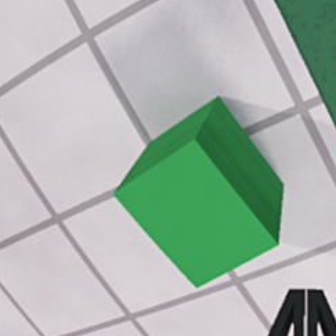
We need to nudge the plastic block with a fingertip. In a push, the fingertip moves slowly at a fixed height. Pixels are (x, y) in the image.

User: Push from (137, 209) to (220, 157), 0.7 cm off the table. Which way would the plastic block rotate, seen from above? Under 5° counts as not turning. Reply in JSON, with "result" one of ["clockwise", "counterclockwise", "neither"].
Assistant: {"result": "clockwise"}
